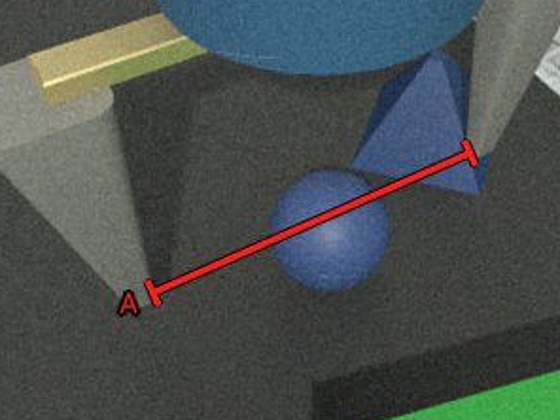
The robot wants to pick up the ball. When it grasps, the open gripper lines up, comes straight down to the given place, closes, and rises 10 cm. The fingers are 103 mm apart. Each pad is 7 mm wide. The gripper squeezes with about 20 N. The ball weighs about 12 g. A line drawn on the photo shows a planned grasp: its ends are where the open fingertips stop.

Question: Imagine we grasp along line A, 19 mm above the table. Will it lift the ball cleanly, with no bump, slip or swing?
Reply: Yes
